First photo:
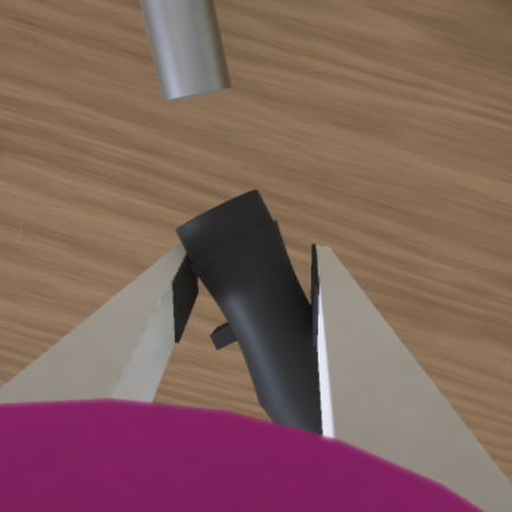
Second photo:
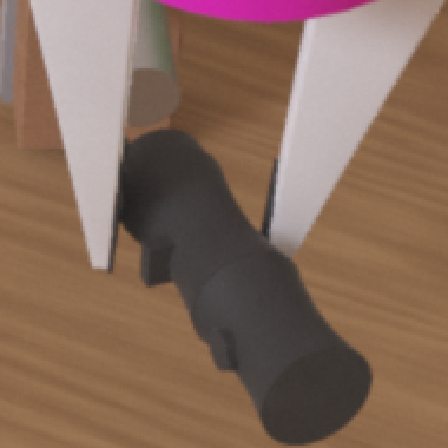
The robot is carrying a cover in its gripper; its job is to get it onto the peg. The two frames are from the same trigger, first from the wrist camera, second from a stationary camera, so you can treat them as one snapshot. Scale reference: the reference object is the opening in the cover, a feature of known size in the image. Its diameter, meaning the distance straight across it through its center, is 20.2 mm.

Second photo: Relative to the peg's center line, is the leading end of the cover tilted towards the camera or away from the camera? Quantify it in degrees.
6 degrees away
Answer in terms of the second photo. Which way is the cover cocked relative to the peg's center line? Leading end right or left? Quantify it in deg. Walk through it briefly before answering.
Leading end at (154, 173)
50 mm back along its center line: (247, 300)
If it were straight, that would be at (180, 336)
The difference has a component of 71.2 px right
At about 4.65 px/mm, that's 71.2 / 4.65 = 15.3 mm
Its back end leans asin(15.3 / 50) = 18° that way, so its leading end points left
Answer: 18 degrees left
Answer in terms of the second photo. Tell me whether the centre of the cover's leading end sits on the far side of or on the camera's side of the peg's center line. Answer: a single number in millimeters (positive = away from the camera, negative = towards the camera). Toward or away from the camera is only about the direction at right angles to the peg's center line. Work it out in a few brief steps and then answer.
The second photo: leading end at (154, 173), peg at (141, 98)
The first photo: leading end at (216, 209), peg at (197, 95)
Let g be the gap along the axis, d the offset away from the second photo's camera, and s the offset to the right in the second photo
s ≈ 0.3 mm
In the second photo it looks 17.1 mm out along the axis: 0.68 g + 0.73 d = 17.1
In the first photo it looks 30.1 mm out along the axis: 1.0 g + 0.05 d - 0.02 s = 30.1
Solving: g = 30.3 mm, d = -4.8 mm
Answer: -4.8
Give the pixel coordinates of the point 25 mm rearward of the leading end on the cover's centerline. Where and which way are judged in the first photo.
(259, 294)
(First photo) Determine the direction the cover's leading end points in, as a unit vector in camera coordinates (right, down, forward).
[-0.45, -0.89, 0.04]
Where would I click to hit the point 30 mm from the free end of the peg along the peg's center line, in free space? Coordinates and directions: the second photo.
(155, 187)
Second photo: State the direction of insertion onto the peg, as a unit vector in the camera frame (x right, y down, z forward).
[-0.11, -0.80, 0.59]
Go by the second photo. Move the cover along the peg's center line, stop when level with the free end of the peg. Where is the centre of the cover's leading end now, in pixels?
(140, 82)
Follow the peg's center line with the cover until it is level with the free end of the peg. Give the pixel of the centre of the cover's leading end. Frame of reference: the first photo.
(191, 95)
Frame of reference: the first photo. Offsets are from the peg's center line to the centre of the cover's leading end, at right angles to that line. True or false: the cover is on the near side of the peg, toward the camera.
True
